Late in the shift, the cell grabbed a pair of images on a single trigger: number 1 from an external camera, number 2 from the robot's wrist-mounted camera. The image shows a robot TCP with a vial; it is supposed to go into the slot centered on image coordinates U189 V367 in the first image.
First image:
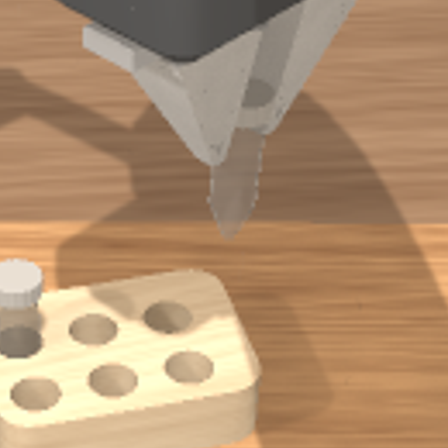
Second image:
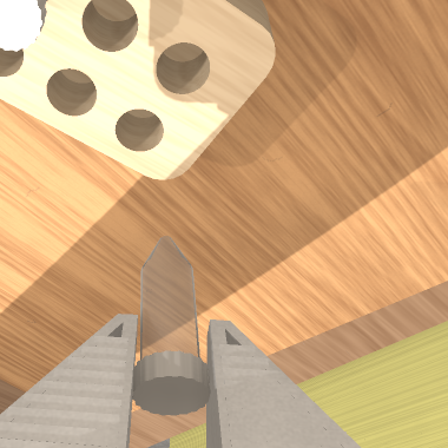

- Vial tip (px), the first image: (227, 236)
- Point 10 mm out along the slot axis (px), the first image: (190, 341)
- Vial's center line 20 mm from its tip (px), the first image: (235, 174)
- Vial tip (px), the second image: (165, 240)
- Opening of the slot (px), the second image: (139, 130)
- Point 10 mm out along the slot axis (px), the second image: (137, 150)
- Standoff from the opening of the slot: 44.0 mm
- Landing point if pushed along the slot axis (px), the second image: (169, 141)
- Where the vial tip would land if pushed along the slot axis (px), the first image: (219, 357)
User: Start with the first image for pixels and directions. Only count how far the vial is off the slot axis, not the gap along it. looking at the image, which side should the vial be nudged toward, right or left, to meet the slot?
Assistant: left
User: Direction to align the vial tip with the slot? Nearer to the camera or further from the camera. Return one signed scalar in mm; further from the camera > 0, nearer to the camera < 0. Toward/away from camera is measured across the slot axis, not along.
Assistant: -5.0
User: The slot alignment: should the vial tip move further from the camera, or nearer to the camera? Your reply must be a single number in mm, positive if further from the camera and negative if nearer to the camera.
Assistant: -5.0
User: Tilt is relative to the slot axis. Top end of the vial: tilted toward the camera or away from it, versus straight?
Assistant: Away
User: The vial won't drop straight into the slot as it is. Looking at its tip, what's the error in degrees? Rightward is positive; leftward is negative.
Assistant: -2.2°
